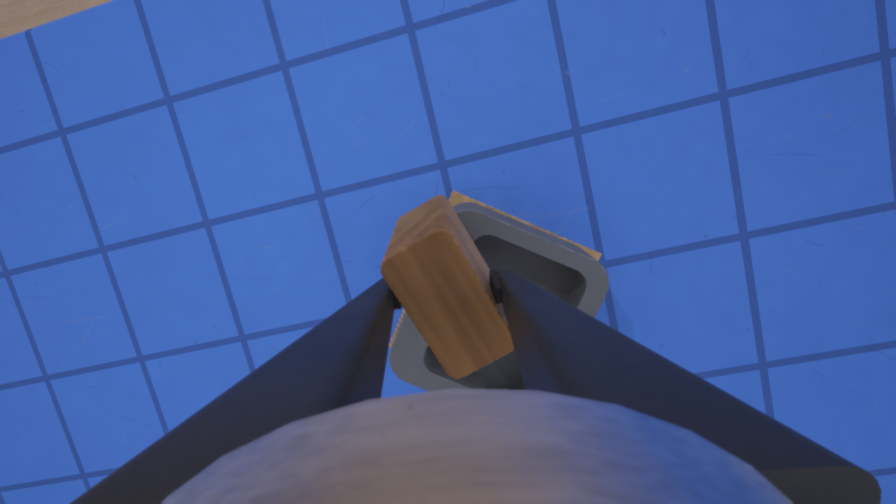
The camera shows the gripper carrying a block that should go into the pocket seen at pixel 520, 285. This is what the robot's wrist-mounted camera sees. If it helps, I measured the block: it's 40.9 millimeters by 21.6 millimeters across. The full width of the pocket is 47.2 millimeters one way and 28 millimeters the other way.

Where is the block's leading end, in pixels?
(446, 252)
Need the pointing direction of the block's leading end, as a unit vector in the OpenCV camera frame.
[-0.01, -0.29, 0.96]
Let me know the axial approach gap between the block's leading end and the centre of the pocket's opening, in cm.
0.2
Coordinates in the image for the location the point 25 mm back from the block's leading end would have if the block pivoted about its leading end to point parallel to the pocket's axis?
(443, 267)
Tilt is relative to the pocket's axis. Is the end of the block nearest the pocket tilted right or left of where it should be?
left
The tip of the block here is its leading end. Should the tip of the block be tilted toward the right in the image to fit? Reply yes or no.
yes
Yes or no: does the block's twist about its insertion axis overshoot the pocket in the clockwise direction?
Yes
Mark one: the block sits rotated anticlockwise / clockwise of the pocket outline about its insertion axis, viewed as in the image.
clockwise
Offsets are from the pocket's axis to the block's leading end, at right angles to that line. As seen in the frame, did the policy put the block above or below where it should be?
Above
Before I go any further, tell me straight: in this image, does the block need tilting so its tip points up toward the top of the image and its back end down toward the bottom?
No
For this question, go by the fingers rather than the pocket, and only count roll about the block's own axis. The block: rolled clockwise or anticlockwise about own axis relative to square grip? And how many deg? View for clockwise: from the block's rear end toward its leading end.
27° anticlockwise
